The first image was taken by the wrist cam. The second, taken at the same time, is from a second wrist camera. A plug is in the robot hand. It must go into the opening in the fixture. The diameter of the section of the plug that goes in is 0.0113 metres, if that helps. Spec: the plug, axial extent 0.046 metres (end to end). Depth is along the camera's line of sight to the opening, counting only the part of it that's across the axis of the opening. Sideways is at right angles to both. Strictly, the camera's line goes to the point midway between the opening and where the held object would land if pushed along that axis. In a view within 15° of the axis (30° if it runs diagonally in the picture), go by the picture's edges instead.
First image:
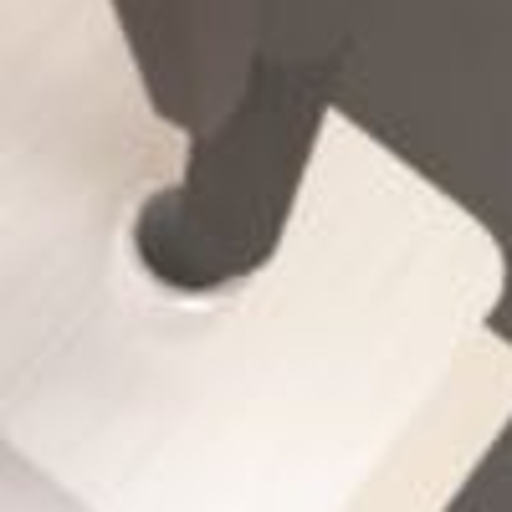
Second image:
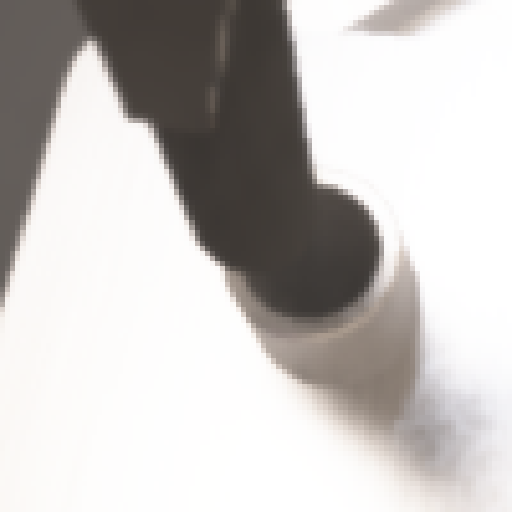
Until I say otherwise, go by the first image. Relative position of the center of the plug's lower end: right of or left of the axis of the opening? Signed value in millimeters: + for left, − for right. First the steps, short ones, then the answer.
Tip at (229, 229), opening at (191, 236)
Gap along the axis ≈ 7.4 mm
Pushed straight in, it lands at (215, 254)
Its miss has a component of 29.8 px right
Scale that way ≈ 9.68 px/mm
Offset = 29.8 / 9.68 = 3.1 mm
Answer: -3.1

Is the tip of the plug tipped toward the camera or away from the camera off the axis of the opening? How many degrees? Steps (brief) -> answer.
If it were straight, the plug would be seen about 23° from end-on
It's seen about 24° from end-on
Its upper end leans 24 - 23 = 1° away from the camera, so its tip points toward the camera
Answer: Toward, 1°

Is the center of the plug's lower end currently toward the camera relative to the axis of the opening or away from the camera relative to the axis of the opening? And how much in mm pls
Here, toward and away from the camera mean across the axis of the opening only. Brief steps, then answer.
The first image: tip at (229, 229), opening at (191, 236)
The second image: tip at (254, 211), opening at (310, 250)
Let g be the gap along the axis, d the offset away from the first image's camera, and s the offset to the right in the first image
s ≈ 3.1 mm
In the first image it looks 2.4 mm out along the axis: 0.39 g + 0.92 d - 0.02 s = 2.4
In the second image it looks 4.6 mm out along the axis: 0.42 g - 0.84 d + 0.35 s = 4.6
Solving: g = 7.4 mm, d = -0.5 mm
Answer: Toward, 0.5 mm

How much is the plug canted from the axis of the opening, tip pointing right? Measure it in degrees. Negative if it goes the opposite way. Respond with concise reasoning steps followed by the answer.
Tip at (229, 229)
30 mm back along its center line: (264, 88)
If it were straight, that would be at (294, 105)
The difference has a component of 34.7 px left
At about 11.68 px/mm, that's 34.7 / 11.68 = 3.0 mm
Its upper end leans asin(3.0 / 30) = 6° that way, so its tip points right
Answer: +6
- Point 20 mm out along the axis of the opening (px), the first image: (227, 162)
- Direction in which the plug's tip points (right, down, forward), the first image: [-0.09, 0.44, 0.90]
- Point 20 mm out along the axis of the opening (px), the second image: (259, 142)
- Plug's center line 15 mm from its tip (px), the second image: (231, 126)
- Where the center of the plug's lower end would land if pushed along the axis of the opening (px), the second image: (273, 248)
